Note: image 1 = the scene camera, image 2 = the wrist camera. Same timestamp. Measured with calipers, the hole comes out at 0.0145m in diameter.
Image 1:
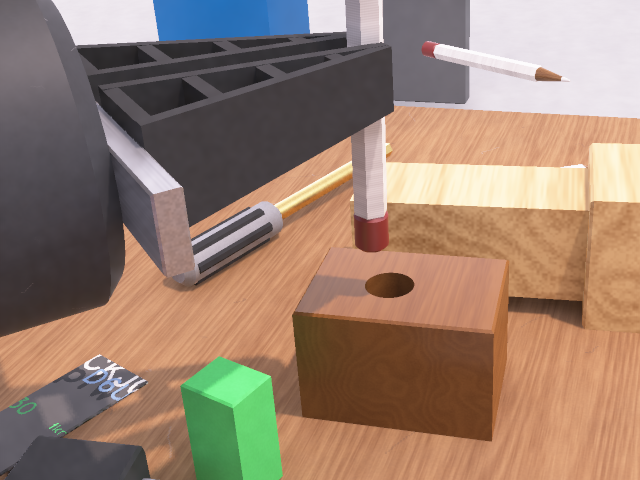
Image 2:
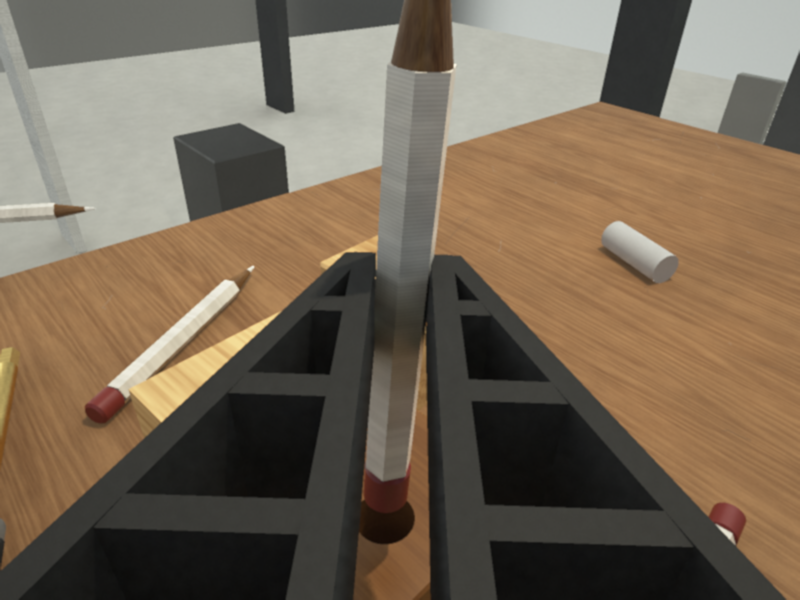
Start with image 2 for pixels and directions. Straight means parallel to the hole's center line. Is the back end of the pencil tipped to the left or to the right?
right
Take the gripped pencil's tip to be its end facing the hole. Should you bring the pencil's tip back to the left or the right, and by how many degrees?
The right, 2°
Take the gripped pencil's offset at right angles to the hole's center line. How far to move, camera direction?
5.3 mm away from the camera.
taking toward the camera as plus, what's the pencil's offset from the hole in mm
+5.3 mm
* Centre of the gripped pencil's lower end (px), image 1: [372, 245]
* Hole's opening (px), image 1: [389, 285]
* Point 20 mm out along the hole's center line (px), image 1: [386, 224]
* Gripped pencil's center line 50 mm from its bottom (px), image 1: [366, 77]
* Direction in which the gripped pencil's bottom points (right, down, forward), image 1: [0.06, 0.87, 0.50]
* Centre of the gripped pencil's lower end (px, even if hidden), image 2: [385, 496]
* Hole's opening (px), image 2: [384, 517]
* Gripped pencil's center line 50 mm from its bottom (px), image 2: [401, 310]
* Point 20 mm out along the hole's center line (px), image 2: [385, 461]
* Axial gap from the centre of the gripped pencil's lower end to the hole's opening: 14.7 mm
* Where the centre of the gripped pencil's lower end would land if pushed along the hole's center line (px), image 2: [384, 536]
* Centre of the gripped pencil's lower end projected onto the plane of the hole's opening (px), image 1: [374, 290]
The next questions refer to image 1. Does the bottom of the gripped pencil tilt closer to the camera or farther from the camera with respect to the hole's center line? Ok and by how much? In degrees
Farther, 2°
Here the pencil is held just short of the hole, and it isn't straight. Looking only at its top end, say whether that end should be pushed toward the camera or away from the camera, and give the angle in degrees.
Away from the camera, 2°
